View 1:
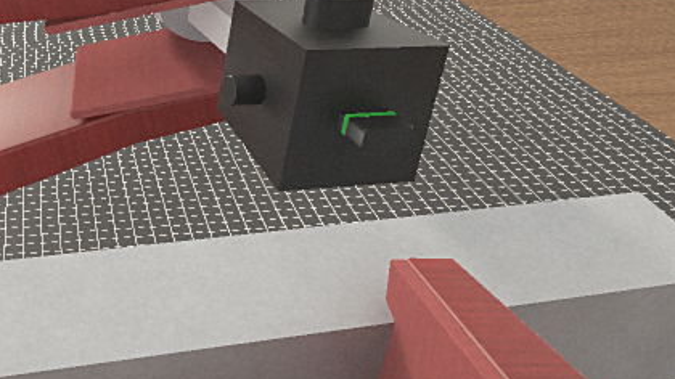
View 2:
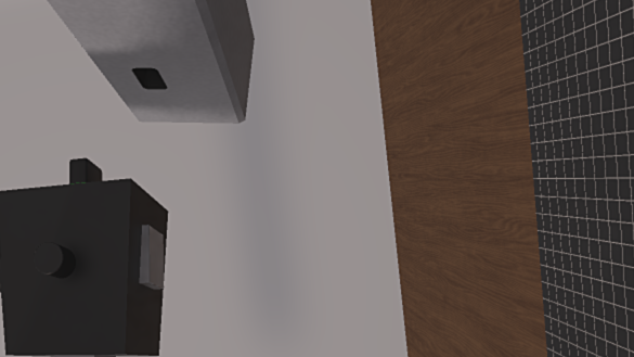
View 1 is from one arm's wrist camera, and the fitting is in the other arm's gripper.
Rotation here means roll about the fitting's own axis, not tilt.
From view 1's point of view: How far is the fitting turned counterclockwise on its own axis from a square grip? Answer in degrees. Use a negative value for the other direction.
-20.8
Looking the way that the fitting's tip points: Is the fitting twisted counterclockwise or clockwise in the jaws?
counterclockwise
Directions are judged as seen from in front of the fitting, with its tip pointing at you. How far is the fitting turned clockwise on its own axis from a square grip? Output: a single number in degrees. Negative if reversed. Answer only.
20.8
